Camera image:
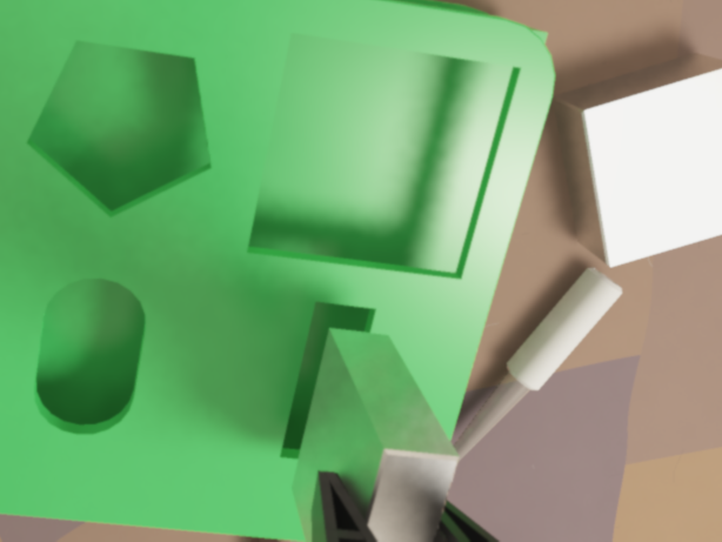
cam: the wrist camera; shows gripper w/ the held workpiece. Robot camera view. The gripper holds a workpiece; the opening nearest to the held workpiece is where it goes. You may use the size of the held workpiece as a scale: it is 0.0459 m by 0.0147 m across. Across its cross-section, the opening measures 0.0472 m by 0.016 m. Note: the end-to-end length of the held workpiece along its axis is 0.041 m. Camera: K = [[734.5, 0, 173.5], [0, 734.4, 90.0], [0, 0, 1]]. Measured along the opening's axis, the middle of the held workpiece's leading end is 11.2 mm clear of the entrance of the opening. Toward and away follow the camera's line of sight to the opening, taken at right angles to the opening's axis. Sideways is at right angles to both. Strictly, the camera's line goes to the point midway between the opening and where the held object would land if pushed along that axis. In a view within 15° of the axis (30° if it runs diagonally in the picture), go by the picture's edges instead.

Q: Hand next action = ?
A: Shift the workpiece 0.6 mm away from the camera. Then guide it straight in.
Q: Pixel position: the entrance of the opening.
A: (326, 385)
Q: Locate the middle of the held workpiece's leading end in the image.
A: (338, 411)
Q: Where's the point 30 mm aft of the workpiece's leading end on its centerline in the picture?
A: (376, 509)
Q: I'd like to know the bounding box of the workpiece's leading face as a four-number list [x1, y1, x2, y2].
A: [293, 329, 384, 489]
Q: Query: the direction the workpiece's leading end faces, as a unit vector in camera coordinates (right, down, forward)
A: [-0.05, -0.25, 0.97]
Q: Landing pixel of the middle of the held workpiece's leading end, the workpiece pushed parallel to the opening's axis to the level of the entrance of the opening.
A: (326, 383)
